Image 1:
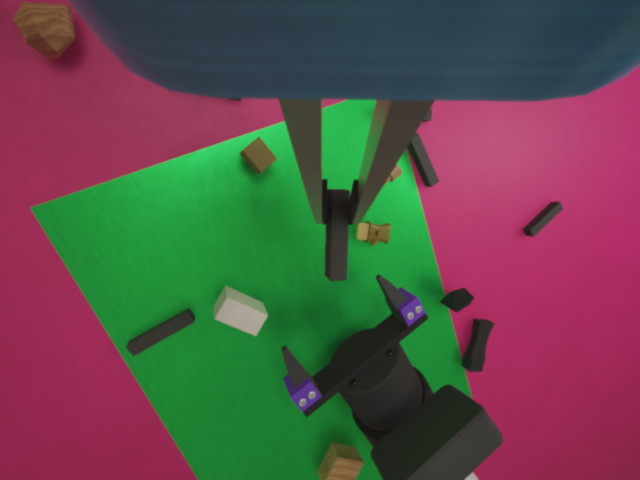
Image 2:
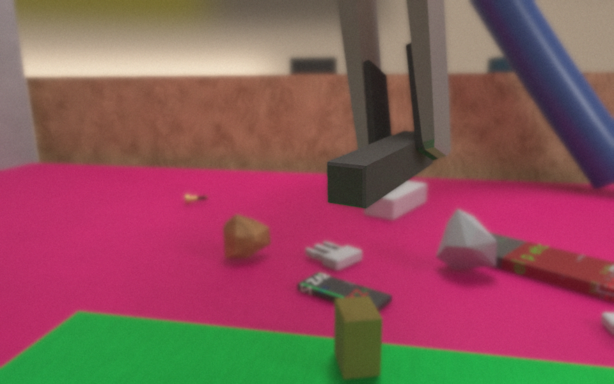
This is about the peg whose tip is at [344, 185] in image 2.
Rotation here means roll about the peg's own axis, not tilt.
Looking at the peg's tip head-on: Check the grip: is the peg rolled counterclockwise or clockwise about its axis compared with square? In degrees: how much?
Clockwise, 19 degrees
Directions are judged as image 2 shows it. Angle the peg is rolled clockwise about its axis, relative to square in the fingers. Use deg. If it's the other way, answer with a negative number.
19
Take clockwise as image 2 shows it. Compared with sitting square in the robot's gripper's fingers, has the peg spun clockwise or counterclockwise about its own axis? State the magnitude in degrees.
Clockwise, 19 degrees
